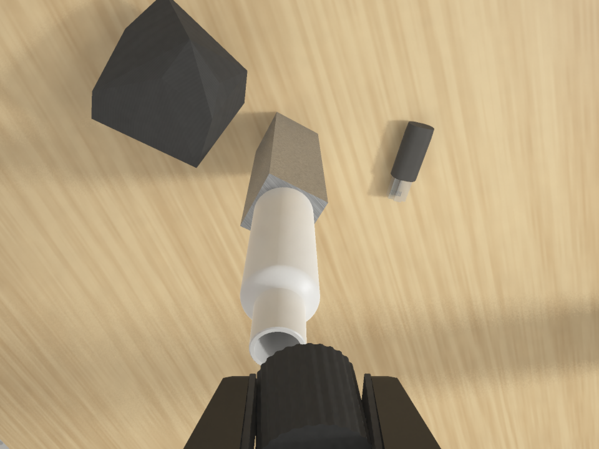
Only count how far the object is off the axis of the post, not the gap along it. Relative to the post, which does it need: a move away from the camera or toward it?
away

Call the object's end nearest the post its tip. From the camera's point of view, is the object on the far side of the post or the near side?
The near side

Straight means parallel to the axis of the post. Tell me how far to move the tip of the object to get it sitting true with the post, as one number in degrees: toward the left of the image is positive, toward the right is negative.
-4.0°

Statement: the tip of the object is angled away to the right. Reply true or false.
false

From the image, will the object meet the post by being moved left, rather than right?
Yes

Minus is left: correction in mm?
-7.3 mm
